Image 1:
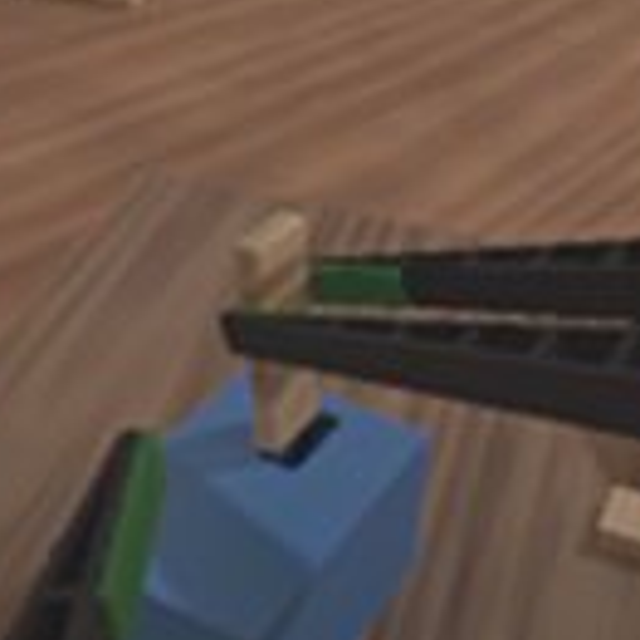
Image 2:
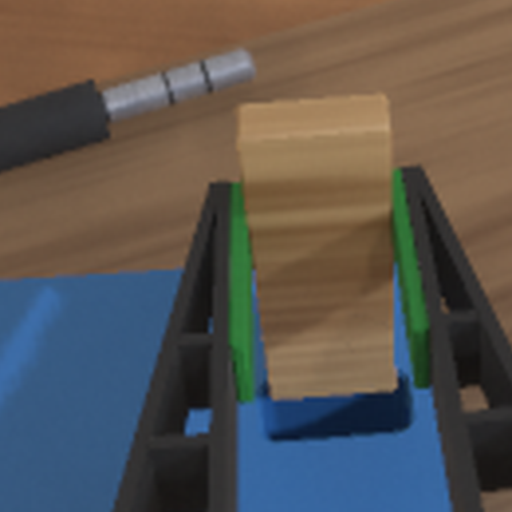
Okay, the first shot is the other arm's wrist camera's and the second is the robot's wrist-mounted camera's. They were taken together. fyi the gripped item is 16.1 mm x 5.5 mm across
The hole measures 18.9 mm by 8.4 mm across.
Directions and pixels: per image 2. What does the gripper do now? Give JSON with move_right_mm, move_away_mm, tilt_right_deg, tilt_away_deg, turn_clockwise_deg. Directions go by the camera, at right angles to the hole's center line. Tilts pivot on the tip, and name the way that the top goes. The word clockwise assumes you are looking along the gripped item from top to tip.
{"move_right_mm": 0.1, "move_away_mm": -3.5, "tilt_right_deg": 0, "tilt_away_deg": -7, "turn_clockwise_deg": 0}
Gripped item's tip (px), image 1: (287, 430)
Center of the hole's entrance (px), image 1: (301, 437)
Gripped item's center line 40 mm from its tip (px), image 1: (272, 264)
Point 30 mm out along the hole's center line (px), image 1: (306, 321)
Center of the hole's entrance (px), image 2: (335, 405)
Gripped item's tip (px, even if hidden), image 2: (331, 380)
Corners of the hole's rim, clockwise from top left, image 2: (260, 383), (404, 371), (411, 427), (263, 440)
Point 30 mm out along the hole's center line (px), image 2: (324, 280)
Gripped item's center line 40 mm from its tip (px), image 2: (315, 165)
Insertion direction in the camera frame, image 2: [0.02, 0.68, 0.73]
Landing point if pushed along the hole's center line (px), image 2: (332, 382)
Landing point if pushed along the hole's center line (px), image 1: (287, 431)
